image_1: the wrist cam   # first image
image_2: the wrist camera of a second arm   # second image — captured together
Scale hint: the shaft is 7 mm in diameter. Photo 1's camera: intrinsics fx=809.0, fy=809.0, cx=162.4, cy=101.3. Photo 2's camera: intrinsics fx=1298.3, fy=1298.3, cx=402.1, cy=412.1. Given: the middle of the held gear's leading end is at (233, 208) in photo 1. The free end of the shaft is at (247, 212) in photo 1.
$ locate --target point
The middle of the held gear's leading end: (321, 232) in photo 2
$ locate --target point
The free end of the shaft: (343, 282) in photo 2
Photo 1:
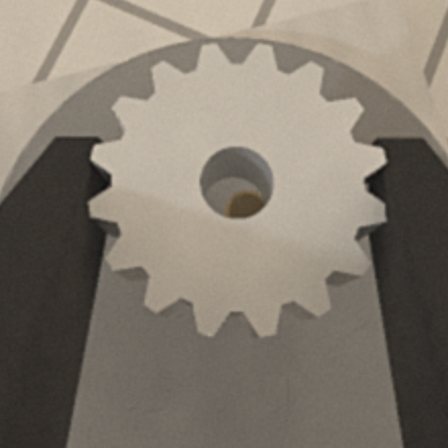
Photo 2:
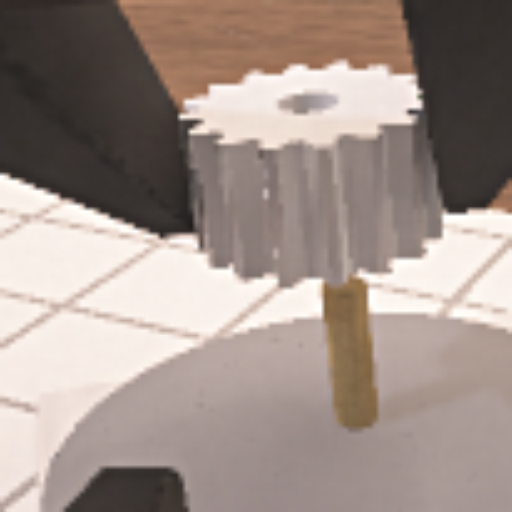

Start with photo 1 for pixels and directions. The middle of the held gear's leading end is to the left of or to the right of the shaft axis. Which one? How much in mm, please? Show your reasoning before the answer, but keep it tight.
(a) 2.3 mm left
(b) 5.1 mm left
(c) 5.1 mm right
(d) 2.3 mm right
Leading end at (233, 208), shaft at (247, 212)
Gap along the axis ≈ 8.4 mm
Pushed straight on, it lands at (232, 216)
Its miss has a component of 15.3 px to the left
Scale that way ≈ 6.61 px/mm
Offset = 15.3 / 6.61 = 2.3 mm
Answer: a

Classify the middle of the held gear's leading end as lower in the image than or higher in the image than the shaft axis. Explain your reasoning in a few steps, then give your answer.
Leading end at (233, 208), shaft at (247, 212)
Gap along the axis ≈ 8.4 mm
Pushed straight on, it lands at (232, 216)
Its miss has a component of 4.7 px toward the bottom of the picture
Scale that way ≈ 6.57 px/mm
Offset = 4.7 / 6.57 = 0.7 mm
Answer: Lower
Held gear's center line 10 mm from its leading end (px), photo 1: (235, 195)
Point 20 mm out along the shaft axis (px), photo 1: (252, 188)
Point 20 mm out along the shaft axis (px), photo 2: (330, 154)
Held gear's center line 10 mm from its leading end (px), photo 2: (315, 167)
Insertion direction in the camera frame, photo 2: [0.07, 0.85, 0.52]
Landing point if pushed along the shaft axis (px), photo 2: (327, 285)

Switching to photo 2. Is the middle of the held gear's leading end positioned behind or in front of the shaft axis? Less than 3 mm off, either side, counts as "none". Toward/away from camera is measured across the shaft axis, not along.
none

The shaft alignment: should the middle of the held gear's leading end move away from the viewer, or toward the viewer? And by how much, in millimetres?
0.5 mm away
